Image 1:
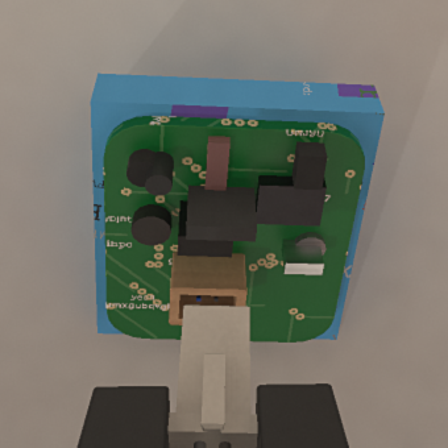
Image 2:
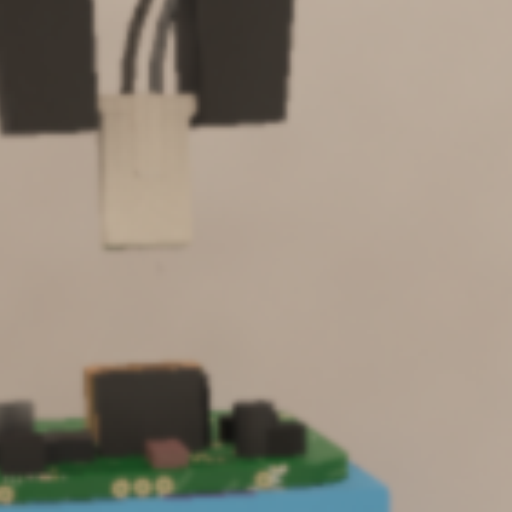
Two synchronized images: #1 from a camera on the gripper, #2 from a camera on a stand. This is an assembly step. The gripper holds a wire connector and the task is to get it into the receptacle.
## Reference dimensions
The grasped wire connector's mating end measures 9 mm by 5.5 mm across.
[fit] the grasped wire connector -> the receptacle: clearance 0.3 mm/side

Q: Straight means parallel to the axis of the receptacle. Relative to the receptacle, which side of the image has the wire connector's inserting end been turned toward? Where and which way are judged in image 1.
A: Right

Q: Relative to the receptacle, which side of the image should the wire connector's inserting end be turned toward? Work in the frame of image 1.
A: Left

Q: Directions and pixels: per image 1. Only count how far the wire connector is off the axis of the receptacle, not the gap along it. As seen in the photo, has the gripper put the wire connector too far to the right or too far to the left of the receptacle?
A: It has put it too far to the right.

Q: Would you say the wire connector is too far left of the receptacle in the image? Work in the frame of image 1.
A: No

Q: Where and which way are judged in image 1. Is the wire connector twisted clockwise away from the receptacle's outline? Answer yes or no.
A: No

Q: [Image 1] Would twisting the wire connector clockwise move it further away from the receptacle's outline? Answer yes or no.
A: No

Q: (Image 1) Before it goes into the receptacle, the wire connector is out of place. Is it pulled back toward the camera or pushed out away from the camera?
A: Pulled back

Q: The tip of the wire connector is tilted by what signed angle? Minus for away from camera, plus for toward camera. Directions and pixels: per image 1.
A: +6°
